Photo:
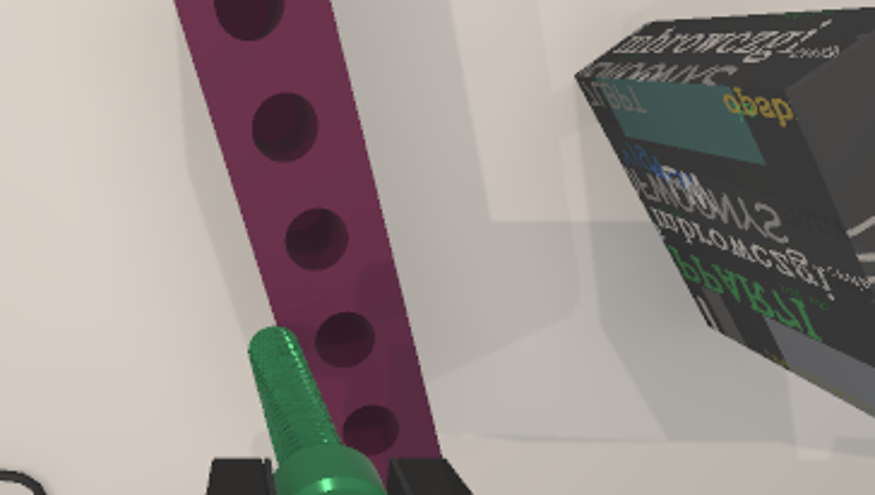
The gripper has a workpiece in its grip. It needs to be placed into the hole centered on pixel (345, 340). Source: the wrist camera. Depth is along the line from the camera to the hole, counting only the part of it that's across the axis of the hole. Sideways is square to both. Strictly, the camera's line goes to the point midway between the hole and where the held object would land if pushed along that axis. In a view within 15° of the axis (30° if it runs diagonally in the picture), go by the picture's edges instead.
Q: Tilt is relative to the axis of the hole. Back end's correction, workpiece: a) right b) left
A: b
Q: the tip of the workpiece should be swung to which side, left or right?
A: right
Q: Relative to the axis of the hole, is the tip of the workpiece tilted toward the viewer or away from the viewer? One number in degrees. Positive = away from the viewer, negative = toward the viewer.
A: -4
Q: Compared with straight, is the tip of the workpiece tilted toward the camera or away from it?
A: The tip is tilted 4° toward the camera.
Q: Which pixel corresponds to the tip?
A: (272, 348)
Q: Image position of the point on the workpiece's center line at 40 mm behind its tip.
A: (310, 456)
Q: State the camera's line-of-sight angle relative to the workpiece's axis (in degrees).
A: 25°
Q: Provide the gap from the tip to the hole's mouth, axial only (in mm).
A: 2 mm
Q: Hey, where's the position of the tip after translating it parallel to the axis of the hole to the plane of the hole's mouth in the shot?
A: (272, 346)
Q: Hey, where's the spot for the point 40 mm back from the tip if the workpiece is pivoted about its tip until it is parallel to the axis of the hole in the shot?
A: (294, 444)
